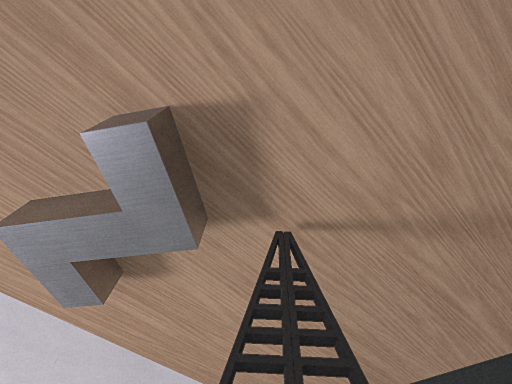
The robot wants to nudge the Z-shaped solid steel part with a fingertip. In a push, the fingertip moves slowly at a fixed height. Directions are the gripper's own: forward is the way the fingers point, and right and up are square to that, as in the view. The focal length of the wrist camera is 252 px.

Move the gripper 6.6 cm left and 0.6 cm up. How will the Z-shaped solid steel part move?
It slides along with almost no turn.
